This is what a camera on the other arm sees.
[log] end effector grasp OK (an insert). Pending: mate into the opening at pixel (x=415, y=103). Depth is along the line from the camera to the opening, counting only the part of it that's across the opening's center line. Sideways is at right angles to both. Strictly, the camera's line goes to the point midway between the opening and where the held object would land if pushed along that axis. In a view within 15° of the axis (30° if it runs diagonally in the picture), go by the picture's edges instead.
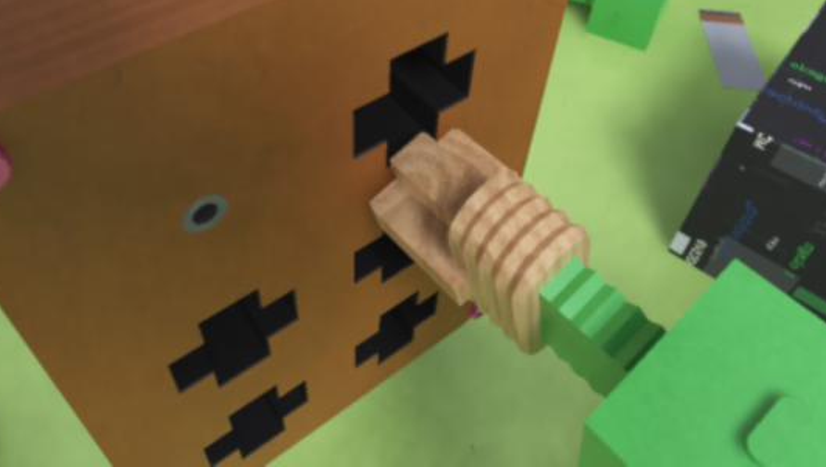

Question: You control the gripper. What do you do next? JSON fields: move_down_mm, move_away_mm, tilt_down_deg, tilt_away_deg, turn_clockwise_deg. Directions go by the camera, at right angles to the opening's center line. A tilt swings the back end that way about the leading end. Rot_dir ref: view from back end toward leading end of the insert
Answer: {"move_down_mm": -8.6, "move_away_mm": -15.1, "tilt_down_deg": 3, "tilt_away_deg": -2, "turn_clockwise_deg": 17}
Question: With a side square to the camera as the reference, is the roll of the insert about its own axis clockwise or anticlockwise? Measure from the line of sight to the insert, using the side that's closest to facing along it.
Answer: clockwise
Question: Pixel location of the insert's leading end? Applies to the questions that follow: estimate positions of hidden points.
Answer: (415, 174)
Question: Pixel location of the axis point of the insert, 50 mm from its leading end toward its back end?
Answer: (662, 395)
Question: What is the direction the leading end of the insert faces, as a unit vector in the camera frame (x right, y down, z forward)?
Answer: [-0.62, -0.54, 0.57]
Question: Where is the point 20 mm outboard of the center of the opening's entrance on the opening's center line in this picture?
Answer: (503, 183)
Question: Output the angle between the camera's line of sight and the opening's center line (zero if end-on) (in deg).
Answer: 58 deg
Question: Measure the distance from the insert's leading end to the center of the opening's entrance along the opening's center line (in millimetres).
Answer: 0.8 mm
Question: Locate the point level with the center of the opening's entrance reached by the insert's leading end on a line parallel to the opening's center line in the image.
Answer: (412, 171)
